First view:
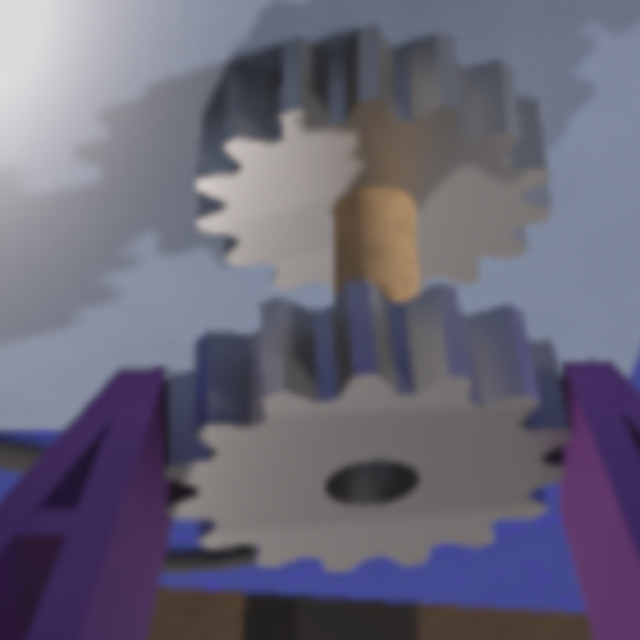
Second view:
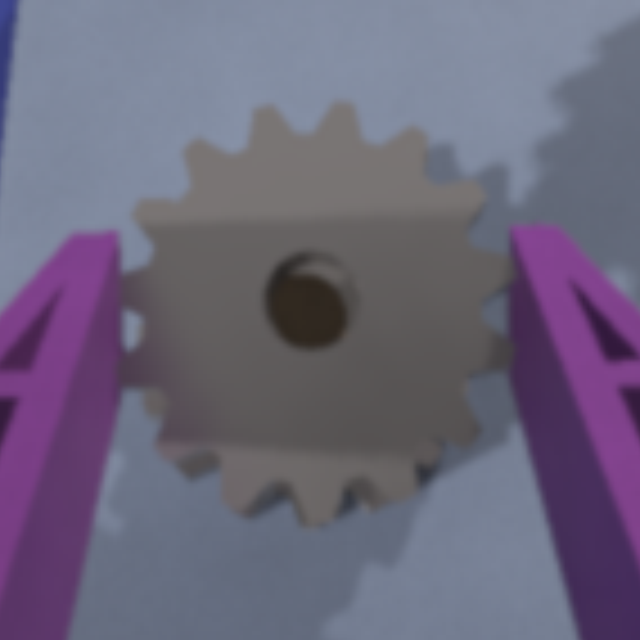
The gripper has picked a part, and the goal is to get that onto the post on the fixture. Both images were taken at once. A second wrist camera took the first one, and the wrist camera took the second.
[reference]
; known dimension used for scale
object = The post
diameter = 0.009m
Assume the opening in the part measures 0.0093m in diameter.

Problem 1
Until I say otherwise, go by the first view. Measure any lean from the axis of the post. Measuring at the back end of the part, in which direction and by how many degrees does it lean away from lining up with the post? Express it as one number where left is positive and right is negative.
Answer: -4°
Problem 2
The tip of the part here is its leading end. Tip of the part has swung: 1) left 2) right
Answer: 1
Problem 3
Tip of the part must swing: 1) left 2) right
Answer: 2
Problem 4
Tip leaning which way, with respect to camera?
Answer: Away from the camera.
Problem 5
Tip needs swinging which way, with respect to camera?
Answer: Toward the camera.
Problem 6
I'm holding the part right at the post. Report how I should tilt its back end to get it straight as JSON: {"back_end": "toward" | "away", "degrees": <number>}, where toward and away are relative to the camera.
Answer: {"back_end": "away", "degrees": 4}
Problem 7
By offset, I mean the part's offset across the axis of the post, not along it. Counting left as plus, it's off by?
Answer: 1.5 mm
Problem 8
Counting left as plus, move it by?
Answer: -1.5 mm
